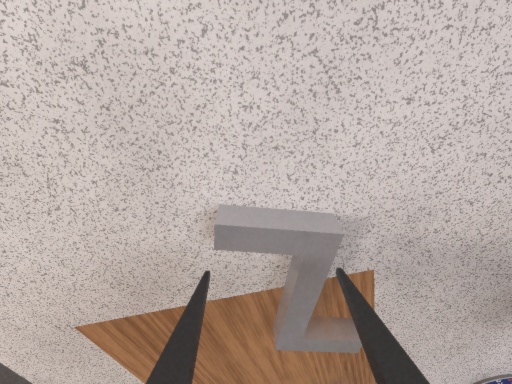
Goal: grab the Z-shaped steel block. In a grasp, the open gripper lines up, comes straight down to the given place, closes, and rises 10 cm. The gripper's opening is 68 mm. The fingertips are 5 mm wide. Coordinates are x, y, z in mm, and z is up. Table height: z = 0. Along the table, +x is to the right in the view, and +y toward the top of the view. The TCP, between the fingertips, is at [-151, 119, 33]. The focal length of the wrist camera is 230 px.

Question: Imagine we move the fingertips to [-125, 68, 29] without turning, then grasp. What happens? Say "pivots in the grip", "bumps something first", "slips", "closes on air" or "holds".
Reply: closes on air
